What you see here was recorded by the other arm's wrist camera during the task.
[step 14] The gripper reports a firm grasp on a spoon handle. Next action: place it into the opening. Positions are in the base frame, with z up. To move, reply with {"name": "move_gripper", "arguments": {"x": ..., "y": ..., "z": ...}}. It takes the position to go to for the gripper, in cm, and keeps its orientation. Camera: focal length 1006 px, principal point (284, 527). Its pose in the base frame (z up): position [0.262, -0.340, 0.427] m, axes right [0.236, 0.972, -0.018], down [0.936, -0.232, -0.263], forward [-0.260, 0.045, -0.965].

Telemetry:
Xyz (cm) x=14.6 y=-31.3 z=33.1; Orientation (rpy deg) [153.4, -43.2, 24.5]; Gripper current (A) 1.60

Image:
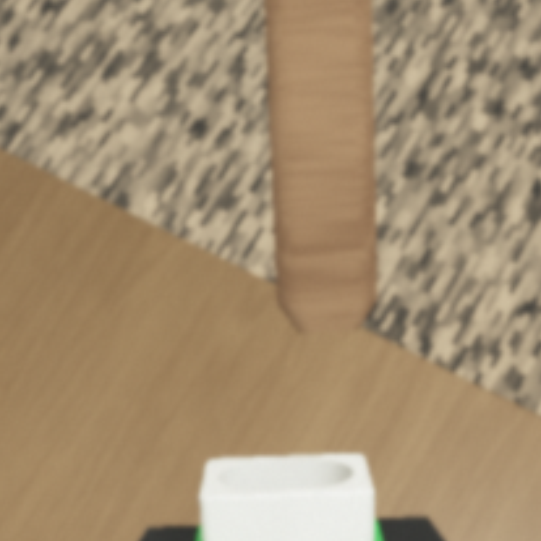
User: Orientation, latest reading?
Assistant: [153.4, -43.2, 24.5]

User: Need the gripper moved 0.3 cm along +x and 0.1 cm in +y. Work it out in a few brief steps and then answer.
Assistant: Now at x=14.6 y=-31.3 z=33.1
Move by x=0.3 y=0.1 z=0.0
x: 14.6 + 0.3 = 14.9
y: -31.3 + 0.1 = -31.2
z: 33.1 + 0.0 = 33.1
Answer: {"name": "move_gripper", "arguments": {"x": 14.9, "y": -31.2, "z": 33.1}}

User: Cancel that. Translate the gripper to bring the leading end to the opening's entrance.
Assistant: {"name": "move_gripper", "arguments": {"x": 15.9, "y": -32.2, "z": 31.5}}
